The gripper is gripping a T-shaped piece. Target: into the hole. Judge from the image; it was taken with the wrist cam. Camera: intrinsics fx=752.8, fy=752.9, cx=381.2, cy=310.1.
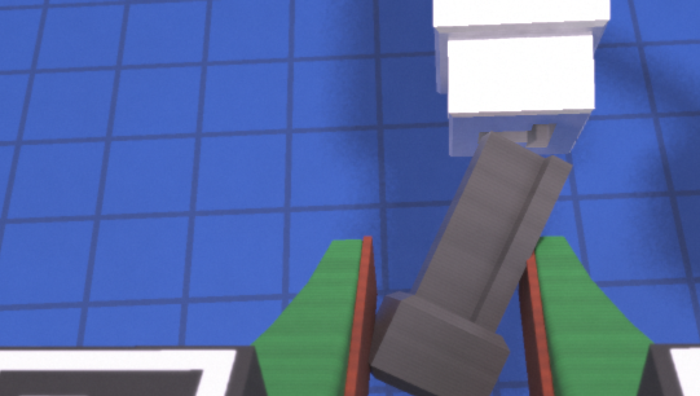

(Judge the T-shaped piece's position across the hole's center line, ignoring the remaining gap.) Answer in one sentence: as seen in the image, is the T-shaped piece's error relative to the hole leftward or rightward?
Its error is rightward.
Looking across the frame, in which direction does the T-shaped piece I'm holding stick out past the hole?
To the right.
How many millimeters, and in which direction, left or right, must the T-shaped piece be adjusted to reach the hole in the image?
0.8 mm, left
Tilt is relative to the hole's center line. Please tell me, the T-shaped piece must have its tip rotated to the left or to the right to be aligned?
To the left.
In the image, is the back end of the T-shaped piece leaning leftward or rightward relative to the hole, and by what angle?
Leftward, 26°
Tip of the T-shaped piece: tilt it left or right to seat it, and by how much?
Left by 26°
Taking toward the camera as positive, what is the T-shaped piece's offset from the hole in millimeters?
13.0 mm
